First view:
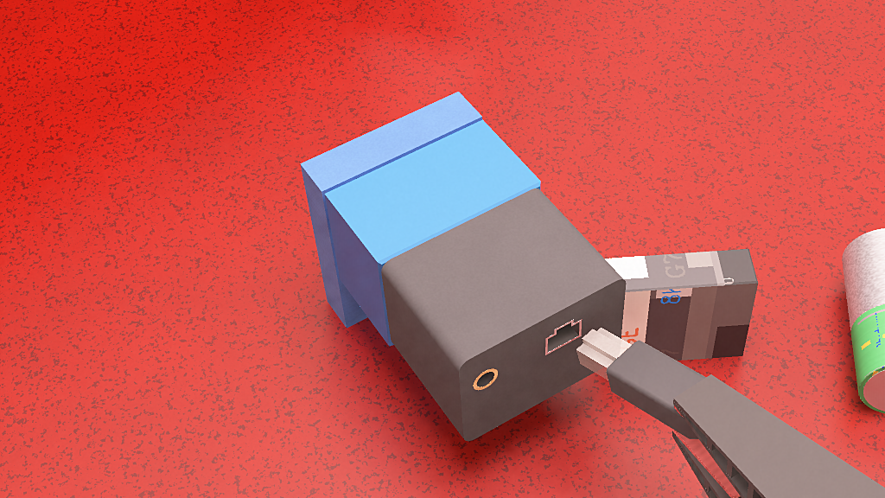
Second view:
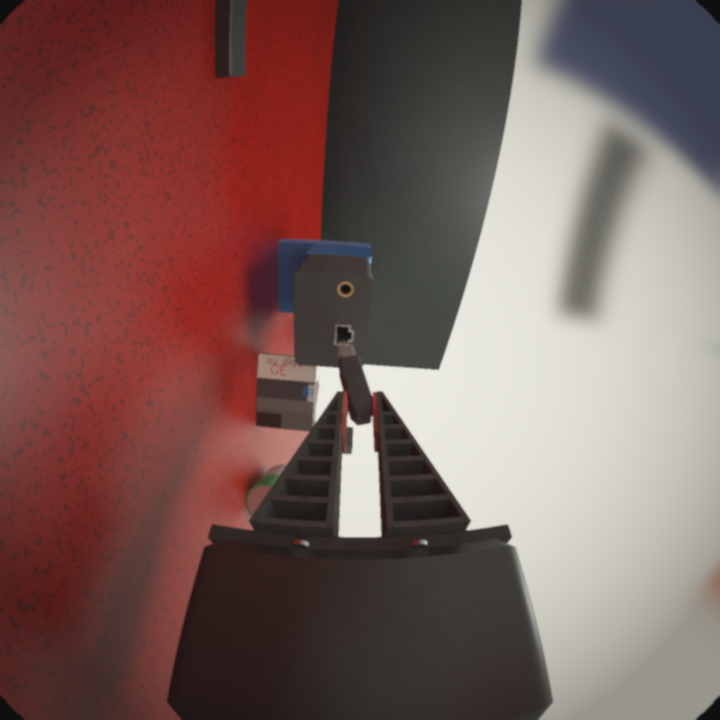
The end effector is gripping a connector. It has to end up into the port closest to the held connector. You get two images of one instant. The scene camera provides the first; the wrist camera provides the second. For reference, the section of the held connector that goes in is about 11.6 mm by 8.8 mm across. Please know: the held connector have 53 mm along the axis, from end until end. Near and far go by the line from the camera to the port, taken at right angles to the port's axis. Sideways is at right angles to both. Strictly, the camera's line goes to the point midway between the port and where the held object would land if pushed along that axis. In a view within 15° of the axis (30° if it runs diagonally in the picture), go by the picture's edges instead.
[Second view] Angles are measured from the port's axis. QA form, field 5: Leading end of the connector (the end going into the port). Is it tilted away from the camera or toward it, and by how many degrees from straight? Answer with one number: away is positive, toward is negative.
-10°
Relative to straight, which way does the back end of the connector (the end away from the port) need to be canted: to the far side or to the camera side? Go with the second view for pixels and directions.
Camera side
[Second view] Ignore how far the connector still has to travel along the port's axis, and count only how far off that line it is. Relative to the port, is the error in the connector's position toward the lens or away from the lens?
Away from the lens
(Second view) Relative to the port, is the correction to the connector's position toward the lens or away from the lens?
Toward the lens
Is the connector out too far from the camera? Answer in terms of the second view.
Yes
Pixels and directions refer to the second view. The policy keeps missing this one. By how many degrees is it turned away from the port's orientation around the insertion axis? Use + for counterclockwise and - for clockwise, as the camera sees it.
5°
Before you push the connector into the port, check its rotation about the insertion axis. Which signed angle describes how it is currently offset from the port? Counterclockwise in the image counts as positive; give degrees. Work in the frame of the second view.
+5°
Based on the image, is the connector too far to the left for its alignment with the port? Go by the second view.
No
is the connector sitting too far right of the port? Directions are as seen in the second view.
yes
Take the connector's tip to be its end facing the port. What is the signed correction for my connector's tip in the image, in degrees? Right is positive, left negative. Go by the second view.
14°
